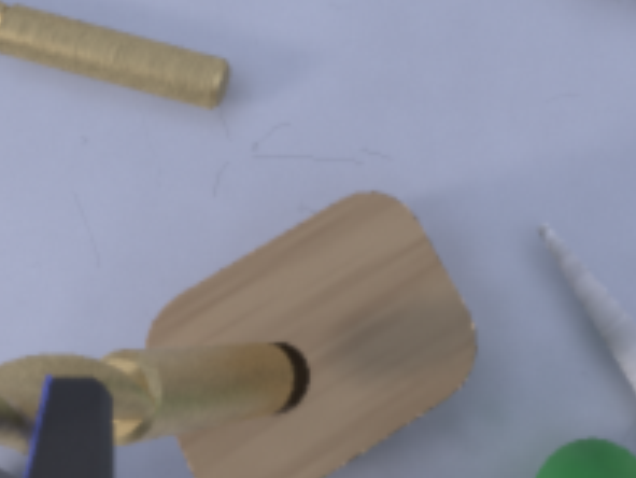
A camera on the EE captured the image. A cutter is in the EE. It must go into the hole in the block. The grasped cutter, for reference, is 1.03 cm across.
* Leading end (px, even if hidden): (263, 378)
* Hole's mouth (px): (276, 378)
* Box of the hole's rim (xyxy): [242, 342, 309, 414]
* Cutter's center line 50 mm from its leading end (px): (95, 400)
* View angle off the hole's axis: 7°
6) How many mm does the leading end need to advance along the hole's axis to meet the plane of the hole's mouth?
Can't tell exactly from nearly end-on: roughly 0 to 20 mm. A side view would settle it.
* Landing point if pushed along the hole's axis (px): (270, 376)
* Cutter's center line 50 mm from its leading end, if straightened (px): (202, 401)
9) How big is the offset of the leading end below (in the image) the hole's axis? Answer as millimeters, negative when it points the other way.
-0.2
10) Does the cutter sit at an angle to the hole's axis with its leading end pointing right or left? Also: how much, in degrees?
Right, 14°
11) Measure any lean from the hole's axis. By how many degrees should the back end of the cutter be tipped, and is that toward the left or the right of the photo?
14°, toward the right.
